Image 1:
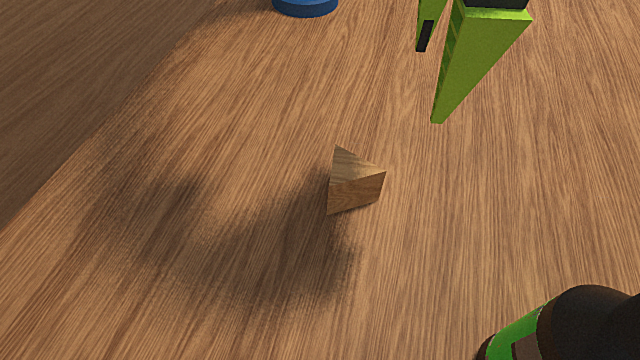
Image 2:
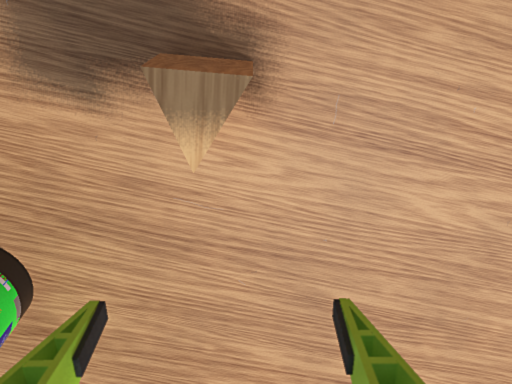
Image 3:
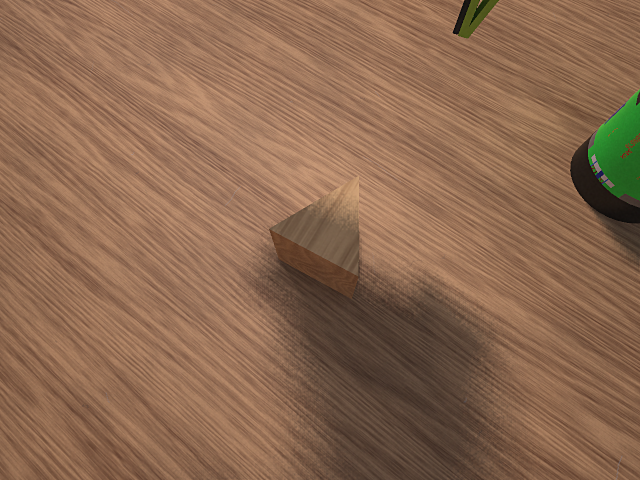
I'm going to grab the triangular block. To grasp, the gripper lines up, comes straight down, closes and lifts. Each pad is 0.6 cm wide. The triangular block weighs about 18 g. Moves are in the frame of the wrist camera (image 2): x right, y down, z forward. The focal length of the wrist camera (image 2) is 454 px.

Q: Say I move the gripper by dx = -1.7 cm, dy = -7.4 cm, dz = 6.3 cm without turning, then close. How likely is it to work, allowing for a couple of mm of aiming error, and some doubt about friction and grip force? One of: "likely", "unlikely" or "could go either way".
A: could go either way

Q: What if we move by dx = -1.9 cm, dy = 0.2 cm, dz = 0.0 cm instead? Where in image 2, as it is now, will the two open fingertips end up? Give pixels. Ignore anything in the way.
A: (38, 317) and (263, 315)

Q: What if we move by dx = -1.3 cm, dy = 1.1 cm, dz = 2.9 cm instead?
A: (97, 320) and (279, 319)
